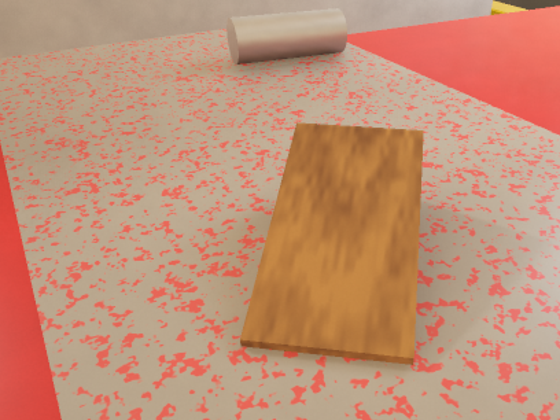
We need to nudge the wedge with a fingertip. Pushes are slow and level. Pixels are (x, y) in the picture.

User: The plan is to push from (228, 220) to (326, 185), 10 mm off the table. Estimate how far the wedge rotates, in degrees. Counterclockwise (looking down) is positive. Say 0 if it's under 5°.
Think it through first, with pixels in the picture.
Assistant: In the picture, it goes mostly right.
The center of mass is at (348, 215).
The push's line passes above the center of mass.
Pushing right, above the center of mass, turns it clockwise.
Answer: -23
